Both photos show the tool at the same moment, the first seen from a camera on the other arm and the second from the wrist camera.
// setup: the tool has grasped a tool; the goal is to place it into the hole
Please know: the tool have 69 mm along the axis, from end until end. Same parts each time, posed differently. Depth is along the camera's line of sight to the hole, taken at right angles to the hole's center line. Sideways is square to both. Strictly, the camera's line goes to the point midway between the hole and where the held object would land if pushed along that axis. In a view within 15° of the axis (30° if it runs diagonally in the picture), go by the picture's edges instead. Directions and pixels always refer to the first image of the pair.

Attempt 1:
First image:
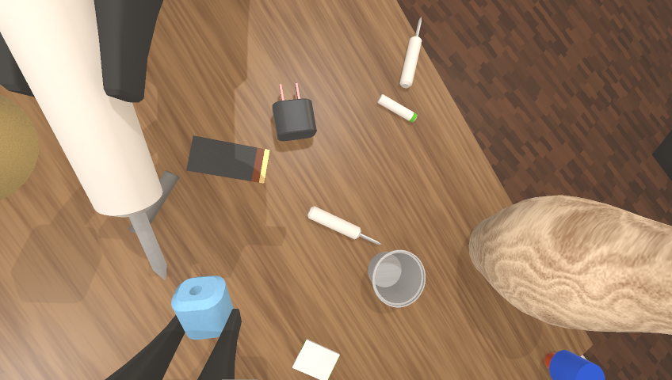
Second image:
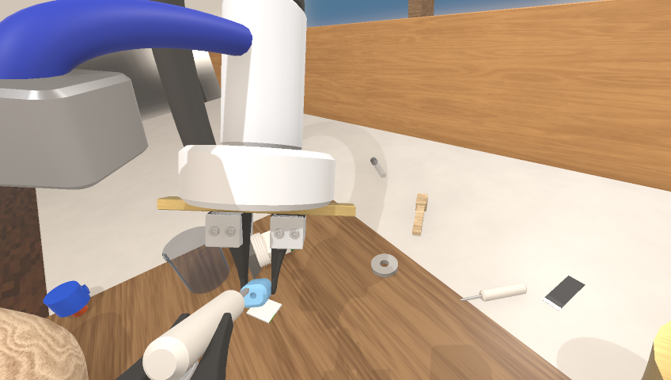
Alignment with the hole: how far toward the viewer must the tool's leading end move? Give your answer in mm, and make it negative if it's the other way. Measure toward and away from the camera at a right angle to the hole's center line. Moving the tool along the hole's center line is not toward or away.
-4.9
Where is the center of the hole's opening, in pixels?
(195,290)
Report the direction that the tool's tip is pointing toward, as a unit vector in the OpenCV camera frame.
[-0.06, 0.83, 0.56]

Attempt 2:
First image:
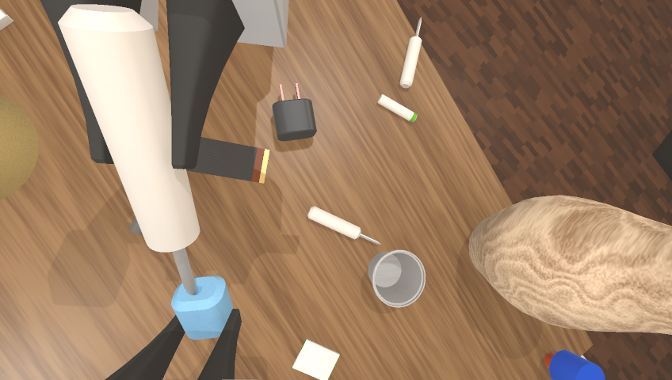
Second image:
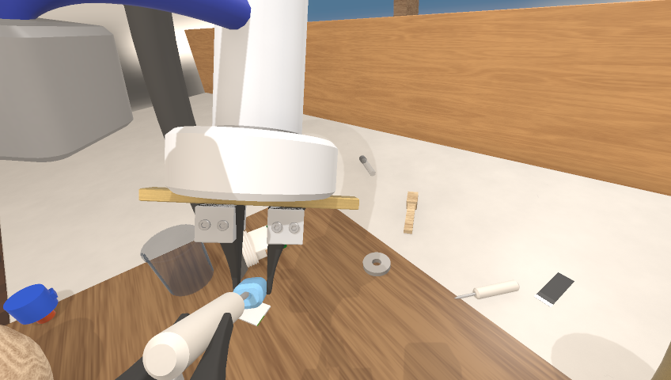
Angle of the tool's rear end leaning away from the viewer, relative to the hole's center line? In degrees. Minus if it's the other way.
-4.4
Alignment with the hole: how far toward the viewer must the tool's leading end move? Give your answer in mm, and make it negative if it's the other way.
-1.1
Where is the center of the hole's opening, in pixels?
(195,290)
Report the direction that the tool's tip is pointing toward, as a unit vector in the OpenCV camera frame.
[-0.12, 0.80, 0.59]
